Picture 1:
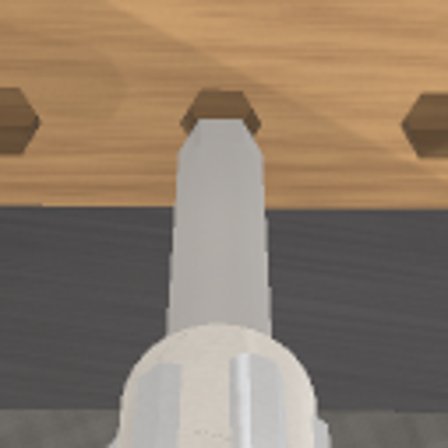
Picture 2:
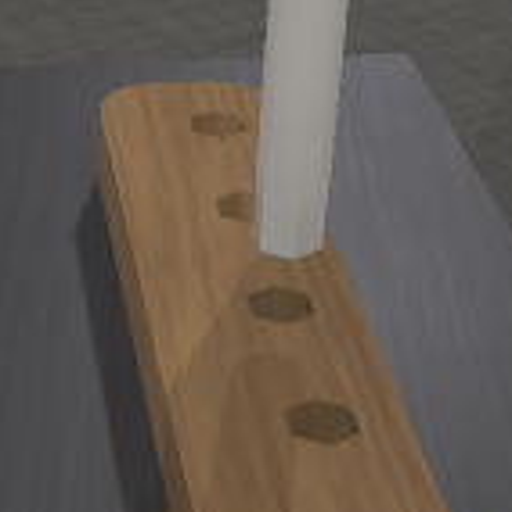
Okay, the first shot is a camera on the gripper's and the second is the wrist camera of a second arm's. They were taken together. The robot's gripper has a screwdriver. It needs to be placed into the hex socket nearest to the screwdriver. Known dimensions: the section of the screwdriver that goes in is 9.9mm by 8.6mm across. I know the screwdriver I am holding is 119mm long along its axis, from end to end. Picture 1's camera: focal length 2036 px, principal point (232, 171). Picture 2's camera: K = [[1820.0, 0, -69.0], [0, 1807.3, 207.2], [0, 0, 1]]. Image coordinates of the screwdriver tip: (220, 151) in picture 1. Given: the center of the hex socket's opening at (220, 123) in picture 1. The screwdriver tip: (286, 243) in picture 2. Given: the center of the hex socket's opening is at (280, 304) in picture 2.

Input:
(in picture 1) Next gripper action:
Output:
It's lined up and straight, so push it straight in.
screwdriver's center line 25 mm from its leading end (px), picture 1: (219, 227)
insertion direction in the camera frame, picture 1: [0.00, -0.34, 0.94]
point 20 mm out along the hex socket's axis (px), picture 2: (291, 182)
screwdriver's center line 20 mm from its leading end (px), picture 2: (298, 116)
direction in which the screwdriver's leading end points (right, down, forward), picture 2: [0.02, 0.86, 0.51]
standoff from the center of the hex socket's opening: 10 mm
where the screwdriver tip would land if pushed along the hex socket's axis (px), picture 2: (281, 304)
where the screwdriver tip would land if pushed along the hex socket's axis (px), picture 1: (220, 124)
